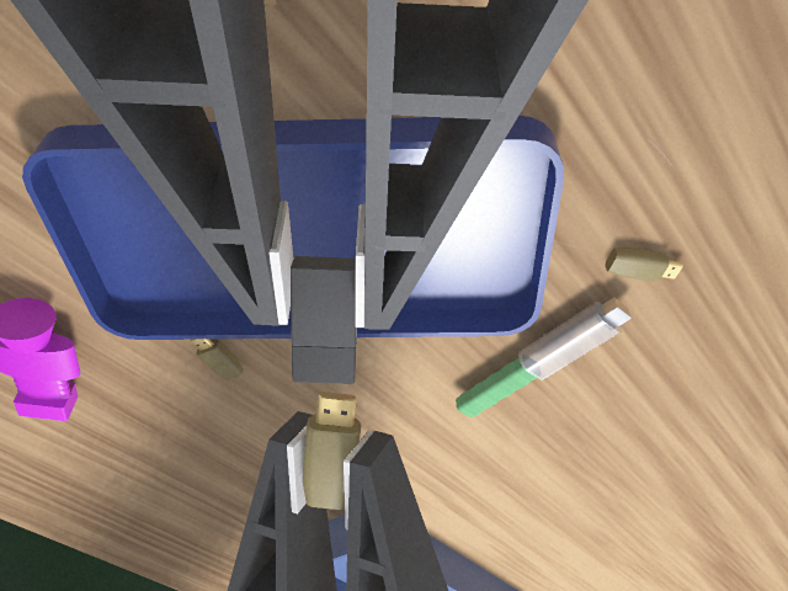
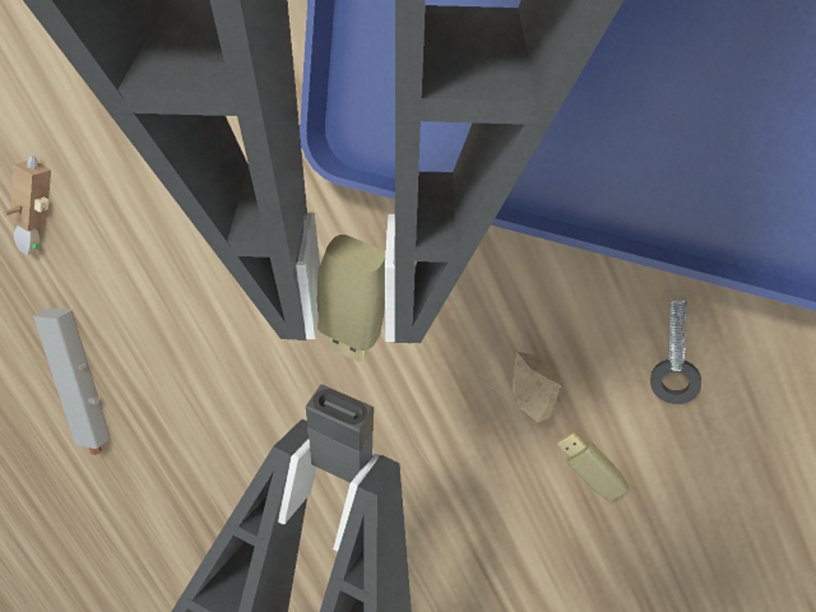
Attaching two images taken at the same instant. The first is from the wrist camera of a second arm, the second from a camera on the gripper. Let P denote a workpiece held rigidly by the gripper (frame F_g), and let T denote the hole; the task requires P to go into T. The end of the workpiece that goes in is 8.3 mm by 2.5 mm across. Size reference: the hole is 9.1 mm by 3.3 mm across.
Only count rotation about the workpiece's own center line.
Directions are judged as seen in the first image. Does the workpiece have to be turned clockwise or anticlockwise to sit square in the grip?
Clockwise
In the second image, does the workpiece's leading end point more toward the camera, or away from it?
Away
